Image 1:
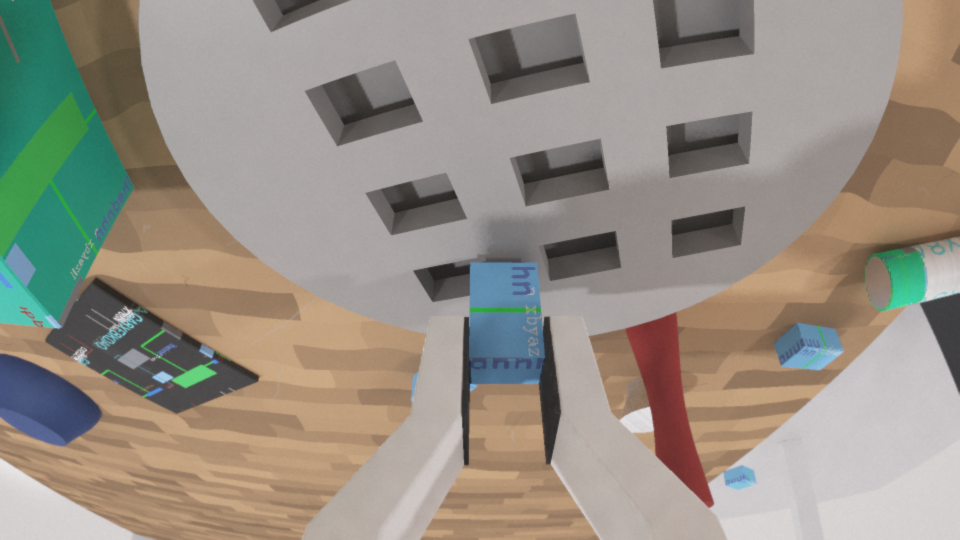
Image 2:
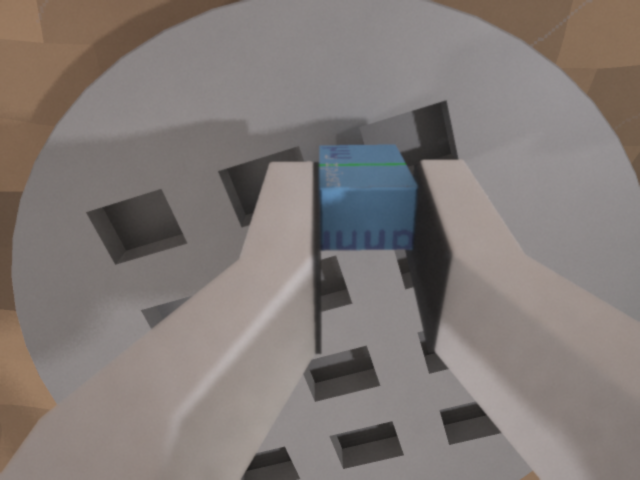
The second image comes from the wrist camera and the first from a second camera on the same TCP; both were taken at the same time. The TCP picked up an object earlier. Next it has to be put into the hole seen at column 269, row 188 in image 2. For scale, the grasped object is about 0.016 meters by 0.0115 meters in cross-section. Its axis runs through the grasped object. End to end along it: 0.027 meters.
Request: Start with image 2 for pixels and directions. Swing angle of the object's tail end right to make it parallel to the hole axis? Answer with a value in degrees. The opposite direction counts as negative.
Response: 0
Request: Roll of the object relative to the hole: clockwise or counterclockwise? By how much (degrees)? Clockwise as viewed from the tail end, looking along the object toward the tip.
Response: clockwise, 17°
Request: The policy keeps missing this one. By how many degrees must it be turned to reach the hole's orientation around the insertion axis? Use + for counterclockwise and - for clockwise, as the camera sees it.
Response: 17°
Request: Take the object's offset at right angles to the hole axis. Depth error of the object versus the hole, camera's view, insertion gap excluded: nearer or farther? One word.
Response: nearer
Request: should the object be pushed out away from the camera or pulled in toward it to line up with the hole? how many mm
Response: pushed out away from the camera, 5.7 mm
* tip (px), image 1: (502, 276)
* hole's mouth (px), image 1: (581, 257)
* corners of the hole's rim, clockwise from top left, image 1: (538, 245), (616, 230), (621, 267), (549, 281)
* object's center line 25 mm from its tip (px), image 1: (505, 364)
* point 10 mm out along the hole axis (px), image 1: (586, 289)
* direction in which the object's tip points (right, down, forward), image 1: [0.00, -0.77, 0.63]
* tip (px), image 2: (356, 170)
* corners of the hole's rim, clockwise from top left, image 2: (217, 171), (298, 145), (318, 204), (241, 227)
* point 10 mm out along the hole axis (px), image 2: (264, 204)
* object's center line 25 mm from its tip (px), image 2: (366, 215)
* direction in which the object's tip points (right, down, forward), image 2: [-0.01, -0.43, 0.90]
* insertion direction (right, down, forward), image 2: [-0.01, -0.43, 0.90]
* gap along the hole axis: 2.3 mm
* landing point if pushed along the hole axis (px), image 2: (356, 167)
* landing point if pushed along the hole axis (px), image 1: (502, 268)
